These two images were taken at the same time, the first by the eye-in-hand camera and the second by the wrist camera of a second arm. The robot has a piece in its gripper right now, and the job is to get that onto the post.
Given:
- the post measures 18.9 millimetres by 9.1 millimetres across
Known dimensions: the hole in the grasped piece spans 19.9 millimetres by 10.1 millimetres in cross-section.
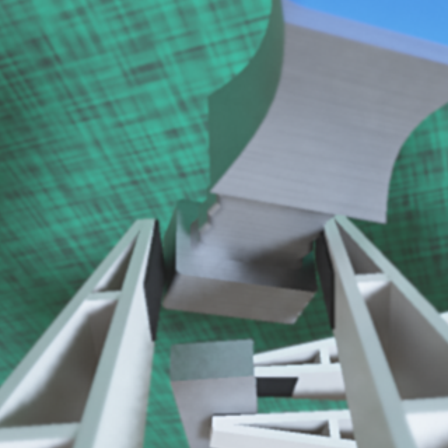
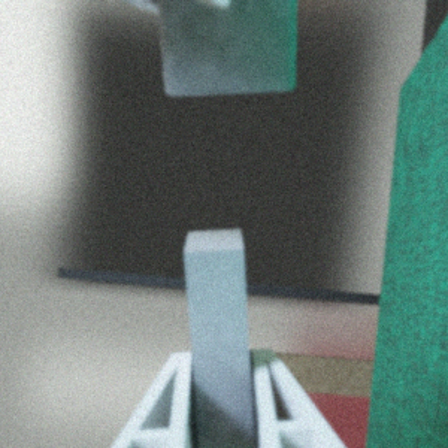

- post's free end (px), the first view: (211, 360)
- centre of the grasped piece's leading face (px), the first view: (228, 279)
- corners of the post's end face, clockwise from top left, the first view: (170, 345), (252, 339), (254, 375), (170, 381)
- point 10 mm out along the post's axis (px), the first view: (208, 339)
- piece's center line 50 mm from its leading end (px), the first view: (328, 96)
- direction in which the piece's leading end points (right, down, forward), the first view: [-0.33, 0.60, 0.73]
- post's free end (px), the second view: (214, 239)
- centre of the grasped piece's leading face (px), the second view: (227, 60)
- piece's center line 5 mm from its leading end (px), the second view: (226, 24)
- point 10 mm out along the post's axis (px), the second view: (210, 177)
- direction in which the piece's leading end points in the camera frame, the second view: [0.03, 0.77, 0.64]
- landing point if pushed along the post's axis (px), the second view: (238, 244)
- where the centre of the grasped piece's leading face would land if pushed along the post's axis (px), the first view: (235, 343)
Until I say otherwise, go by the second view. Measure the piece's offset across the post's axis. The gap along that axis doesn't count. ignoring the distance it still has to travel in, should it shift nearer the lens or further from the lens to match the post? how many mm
further from the lens, 5.6 mm
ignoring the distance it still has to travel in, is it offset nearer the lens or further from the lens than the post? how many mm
nearer the lens, 5.6 mm
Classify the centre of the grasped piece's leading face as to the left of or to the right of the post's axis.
right
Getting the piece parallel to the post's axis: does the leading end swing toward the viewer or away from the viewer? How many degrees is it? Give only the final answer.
toward, 21°
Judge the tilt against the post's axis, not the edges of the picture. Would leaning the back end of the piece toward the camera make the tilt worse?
Yes
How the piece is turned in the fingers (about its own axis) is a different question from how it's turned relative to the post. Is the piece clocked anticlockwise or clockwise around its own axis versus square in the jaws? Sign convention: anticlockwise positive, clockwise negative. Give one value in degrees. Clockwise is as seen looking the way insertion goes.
0
